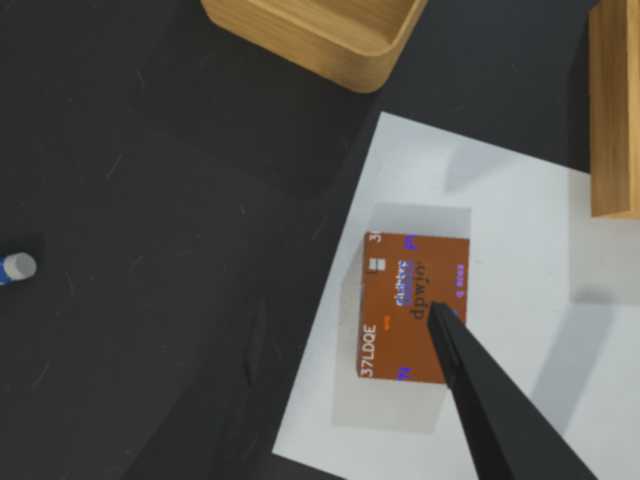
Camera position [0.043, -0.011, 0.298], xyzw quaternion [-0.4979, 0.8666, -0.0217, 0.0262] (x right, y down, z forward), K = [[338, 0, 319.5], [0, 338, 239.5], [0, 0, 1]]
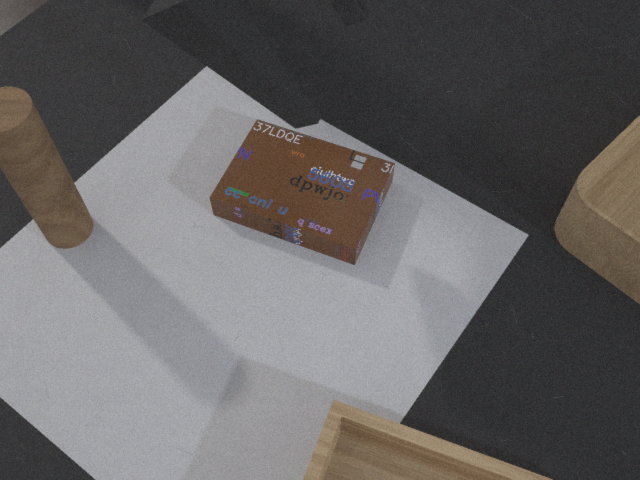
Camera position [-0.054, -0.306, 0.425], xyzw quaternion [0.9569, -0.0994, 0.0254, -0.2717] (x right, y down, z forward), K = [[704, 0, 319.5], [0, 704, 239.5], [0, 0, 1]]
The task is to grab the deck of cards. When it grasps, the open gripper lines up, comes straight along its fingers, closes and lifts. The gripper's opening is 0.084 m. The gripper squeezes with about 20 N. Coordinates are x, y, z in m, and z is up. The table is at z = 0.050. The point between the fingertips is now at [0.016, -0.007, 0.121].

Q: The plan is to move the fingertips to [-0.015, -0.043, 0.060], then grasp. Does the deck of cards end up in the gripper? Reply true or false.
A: true

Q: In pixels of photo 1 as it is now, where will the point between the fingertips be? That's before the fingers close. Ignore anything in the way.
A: [409, 309]

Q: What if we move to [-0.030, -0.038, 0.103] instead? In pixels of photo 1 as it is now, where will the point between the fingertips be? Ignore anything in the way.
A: [433, 349]

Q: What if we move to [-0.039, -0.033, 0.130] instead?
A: [452, 385]

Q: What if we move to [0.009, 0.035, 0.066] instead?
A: [294, 339]

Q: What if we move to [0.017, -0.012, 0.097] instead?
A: [351, 300]
